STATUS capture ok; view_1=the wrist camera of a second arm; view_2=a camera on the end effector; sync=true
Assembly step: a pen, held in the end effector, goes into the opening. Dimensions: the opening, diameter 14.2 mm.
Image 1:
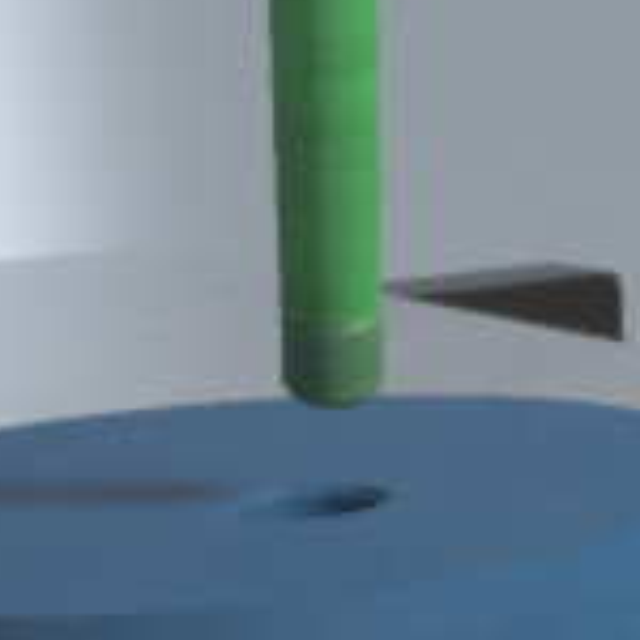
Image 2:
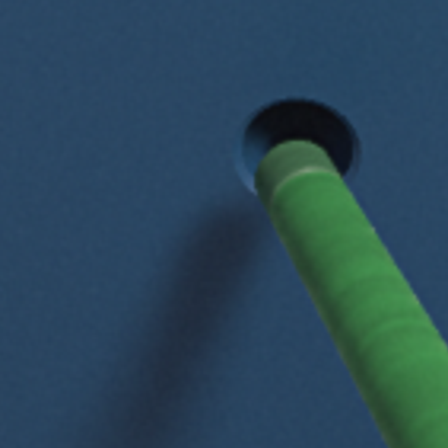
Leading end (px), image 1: x=333, y=390
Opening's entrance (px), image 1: x=306, y=501
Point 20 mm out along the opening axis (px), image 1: x=288, y=290
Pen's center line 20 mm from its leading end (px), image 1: x=328, y=189
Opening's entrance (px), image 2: x=297, y=153
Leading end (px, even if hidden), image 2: x=291, y=172
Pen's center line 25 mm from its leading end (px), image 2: x=352, y=280
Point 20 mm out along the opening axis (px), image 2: x=291, y=241
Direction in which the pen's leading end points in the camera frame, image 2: [-0.41, -0.45, 0.80]
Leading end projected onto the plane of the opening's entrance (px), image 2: x=294, y=130
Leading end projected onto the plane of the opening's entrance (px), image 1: x=341, y=497
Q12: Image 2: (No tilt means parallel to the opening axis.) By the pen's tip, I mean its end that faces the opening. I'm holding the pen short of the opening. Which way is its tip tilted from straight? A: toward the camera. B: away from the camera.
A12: B
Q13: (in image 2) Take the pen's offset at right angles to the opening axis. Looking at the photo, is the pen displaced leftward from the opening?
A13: Yes
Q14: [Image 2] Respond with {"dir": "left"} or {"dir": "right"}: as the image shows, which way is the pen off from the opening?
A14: {"dir": "left"}
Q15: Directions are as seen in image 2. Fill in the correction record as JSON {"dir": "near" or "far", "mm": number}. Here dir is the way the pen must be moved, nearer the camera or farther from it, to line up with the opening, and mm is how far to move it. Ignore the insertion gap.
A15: {"dir": "far", "mm": 3.4}
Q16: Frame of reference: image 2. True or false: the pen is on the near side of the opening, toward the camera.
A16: True
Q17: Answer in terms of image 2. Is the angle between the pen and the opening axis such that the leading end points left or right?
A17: Left
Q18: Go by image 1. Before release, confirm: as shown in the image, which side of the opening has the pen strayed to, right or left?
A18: Right
